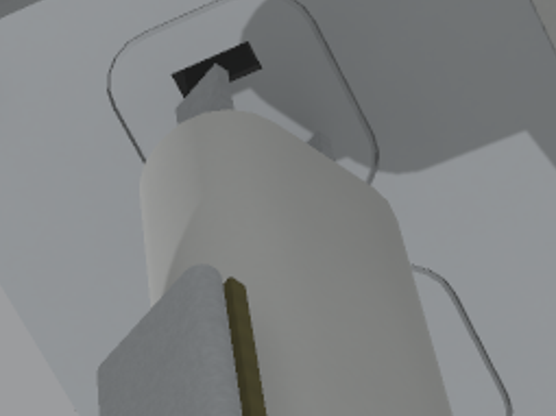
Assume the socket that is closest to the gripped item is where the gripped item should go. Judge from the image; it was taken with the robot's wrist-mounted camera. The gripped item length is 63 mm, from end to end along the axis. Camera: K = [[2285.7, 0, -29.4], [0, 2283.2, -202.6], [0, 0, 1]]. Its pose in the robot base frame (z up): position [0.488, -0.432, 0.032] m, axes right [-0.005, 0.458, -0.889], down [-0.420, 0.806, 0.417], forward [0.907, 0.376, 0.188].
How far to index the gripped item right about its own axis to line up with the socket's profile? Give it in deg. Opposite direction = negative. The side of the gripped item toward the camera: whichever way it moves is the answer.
+26.9

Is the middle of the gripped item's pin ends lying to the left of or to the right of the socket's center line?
right

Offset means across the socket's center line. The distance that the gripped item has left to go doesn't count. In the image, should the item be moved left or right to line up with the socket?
Left

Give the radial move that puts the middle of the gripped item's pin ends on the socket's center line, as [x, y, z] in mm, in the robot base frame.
[0.0, -0.3, 0.8]

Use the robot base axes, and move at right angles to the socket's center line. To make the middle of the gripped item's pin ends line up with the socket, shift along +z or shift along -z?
+z

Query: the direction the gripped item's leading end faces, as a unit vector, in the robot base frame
[1.00, 0.04, 0.00]

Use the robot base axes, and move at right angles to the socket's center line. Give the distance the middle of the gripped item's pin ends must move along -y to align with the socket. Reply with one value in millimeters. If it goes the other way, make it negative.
0

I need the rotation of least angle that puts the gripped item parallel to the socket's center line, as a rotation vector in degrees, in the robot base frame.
[0, 0, 0]

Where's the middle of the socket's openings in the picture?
(244, 122)

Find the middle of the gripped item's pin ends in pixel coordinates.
(252, 121)

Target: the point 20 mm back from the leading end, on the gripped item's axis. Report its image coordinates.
(274, 236)

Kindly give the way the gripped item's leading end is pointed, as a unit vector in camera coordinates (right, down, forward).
[0.02, -0.38, 0.92]

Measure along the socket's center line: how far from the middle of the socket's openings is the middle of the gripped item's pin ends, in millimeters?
0 mm

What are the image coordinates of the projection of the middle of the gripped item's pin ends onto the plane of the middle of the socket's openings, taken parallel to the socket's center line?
(252, 121)

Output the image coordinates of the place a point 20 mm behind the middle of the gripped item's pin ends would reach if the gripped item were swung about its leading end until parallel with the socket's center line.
(274, 236)
